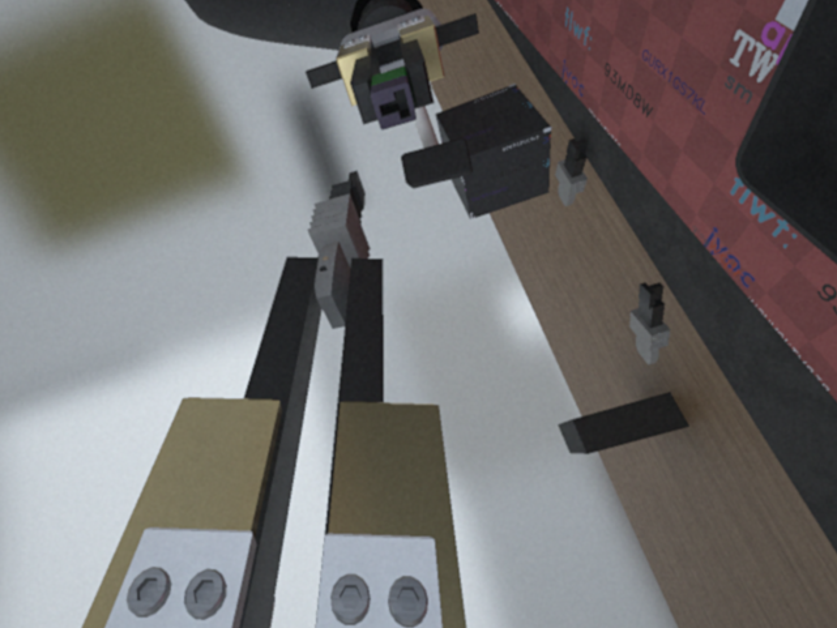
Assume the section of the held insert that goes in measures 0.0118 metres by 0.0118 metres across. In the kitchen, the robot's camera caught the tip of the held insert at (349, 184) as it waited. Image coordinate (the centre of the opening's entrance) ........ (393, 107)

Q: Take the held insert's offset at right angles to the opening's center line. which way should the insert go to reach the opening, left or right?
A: right
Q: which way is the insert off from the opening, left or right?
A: left
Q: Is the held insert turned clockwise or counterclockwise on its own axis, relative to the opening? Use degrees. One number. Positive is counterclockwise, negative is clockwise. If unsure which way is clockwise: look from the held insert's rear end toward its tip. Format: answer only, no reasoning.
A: 0
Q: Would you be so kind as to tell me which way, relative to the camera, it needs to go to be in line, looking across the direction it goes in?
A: Toward the camera
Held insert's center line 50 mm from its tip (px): (340, 247)
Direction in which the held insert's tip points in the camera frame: [0.03, -0.59, 0.81]
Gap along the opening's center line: 22.1 mm
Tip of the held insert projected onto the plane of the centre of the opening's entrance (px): (351, 164)
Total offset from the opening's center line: 34.6 mm
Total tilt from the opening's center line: 0°
